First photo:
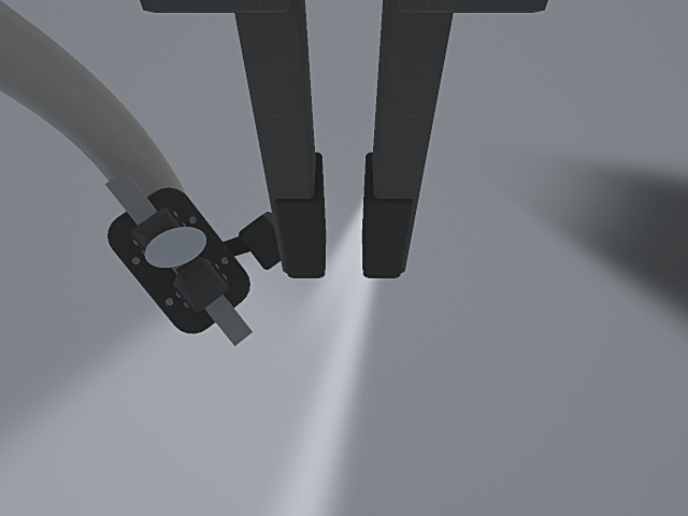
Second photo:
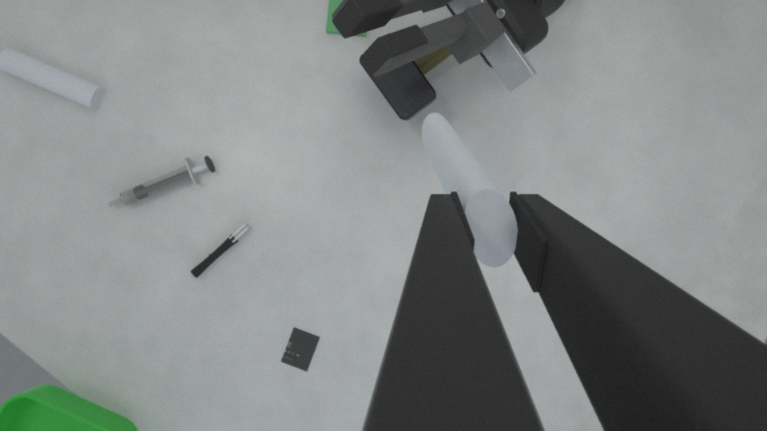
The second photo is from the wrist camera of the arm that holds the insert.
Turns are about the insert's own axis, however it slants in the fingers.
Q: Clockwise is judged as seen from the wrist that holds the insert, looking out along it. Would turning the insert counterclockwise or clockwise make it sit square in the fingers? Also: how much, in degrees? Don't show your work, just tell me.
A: clockwise, 16 degrees
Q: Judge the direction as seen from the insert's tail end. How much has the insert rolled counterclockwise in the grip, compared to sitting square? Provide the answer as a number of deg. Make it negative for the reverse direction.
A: 16
